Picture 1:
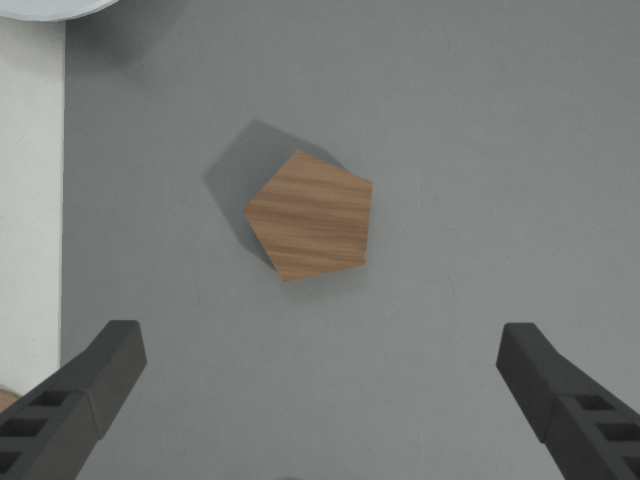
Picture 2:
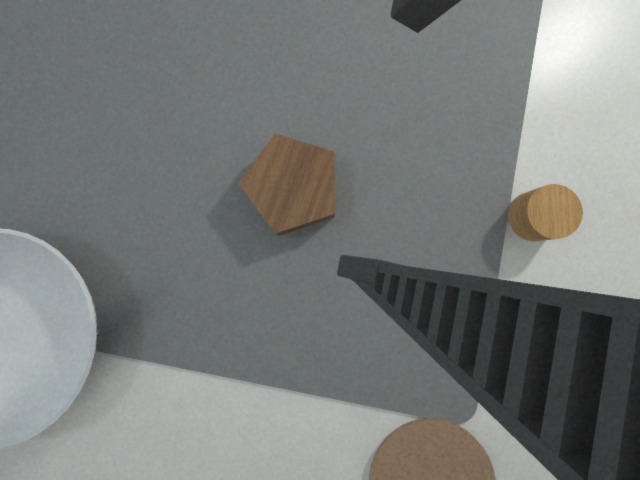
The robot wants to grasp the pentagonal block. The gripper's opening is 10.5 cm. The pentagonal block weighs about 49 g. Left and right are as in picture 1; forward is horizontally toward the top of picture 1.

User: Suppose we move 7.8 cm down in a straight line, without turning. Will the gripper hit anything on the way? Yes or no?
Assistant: No
